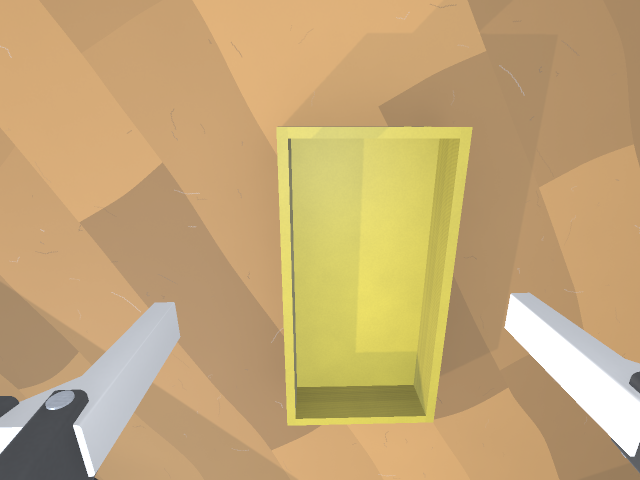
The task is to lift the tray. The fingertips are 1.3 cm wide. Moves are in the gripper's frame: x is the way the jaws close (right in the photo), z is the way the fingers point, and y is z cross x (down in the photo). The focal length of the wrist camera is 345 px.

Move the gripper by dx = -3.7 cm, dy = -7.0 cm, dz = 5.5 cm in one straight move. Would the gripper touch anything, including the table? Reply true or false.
true
